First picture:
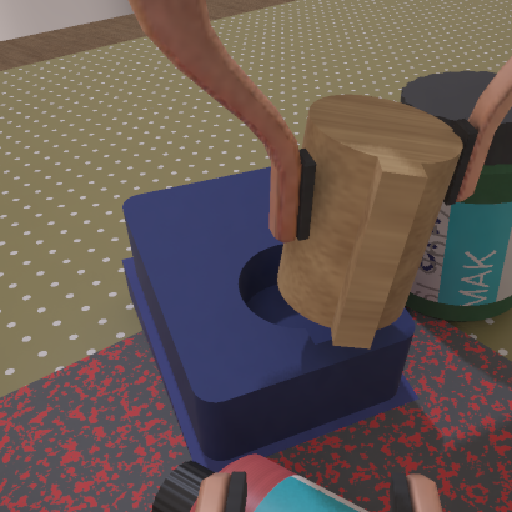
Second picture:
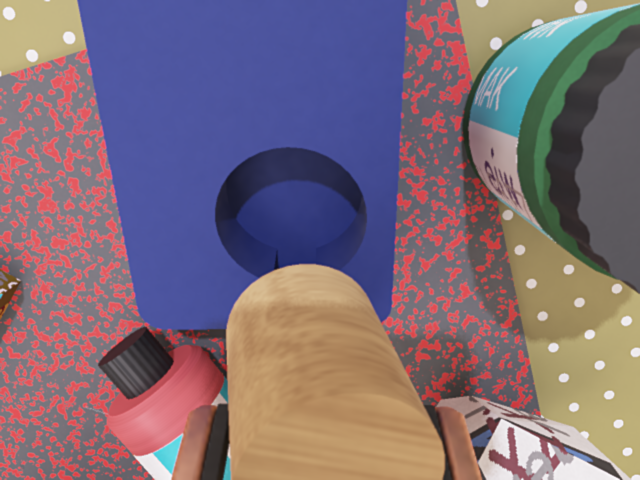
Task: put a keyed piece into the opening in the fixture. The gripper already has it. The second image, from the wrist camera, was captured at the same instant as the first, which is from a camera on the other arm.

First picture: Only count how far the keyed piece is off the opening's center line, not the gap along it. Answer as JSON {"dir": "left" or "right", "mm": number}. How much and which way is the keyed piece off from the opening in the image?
{"dir": "right", "mm": 11.2}
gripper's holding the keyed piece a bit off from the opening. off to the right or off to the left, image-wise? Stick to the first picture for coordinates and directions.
to the right
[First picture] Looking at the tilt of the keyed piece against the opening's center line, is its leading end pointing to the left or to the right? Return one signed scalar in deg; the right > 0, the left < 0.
-7
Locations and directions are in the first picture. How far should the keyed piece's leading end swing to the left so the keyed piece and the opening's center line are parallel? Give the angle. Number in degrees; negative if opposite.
-7
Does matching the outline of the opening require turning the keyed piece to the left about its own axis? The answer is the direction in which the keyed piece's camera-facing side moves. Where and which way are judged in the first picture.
No
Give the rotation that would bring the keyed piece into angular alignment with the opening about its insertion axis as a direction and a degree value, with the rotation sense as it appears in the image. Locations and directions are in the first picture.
anticlockwise 22 deg
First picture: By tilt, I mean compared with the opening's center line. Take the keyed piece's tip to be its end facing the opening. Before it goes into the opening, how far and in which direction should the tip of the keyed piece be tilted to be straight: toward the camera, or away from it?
9° away from the camera
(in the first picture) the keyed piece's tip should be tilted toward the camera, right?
no
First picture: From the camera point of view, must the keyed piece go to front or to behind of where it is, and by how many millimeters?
To behind, 15.3 mm
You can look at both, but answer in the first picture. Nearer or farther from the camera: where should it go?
farther
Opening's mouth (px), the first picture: [298, 282]
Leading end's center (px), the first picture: [341, 287]
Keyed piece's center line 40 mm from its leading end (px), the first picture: [384, 132]
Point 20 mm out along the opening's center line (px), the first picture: [302, 227]
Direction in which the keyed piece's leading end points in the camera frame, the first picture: [-0.18, 0.77, 0.61]
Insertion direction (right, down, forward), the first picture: [-0.06, 0.68, 0.73]
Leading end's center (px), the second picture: [301, 332]
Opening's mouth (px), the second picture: [291, 220]
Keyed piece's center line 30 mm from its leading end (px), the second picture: [327, 429]
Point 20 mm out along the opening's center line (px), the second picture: [285, 266]
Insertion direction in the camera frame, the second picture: [0.01, -0.46, 0.89]
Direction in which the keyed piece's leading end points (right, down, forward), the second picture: [-0.17, -0.38, 0.91]
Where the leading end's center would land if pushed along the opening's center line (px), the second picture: [304, 292]
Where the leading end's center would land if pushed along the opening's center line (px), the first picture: [335, 328]
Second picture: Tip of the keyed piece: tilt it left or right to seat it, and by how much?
Right by 9°
